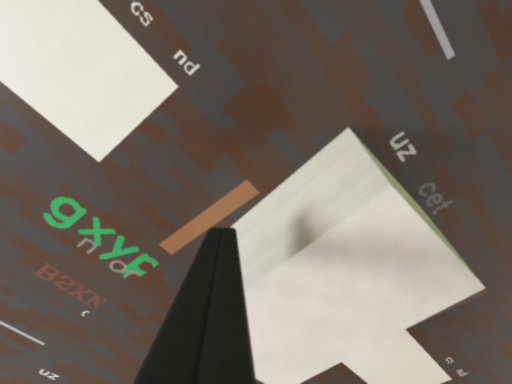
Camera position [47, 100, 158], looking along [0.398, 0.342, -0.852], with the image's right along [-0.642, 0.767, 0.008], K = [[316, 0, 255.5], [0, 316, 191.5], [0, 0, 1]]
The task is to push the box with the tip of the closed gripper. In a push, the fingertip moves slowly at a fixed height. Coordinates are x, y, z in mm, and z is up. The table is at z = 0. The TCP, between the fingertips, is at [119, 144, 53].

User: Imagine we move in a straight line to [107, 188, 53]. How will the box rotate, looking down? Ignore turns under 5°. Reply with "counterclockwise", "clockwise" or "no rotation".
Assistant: clockwise

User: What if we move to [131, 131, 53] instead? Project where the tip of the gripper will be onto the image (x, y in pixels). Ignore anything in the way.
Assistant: [182, 232]

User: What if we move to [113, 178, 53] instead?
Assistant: [292, 260]

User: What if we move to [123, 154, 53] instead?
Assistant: [236, 247]

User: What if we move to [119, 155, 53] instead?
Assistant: [244, 244]

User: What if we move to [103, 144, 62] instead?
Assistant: [245, 220]

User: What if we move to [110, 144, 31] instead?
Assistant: [238, 189]
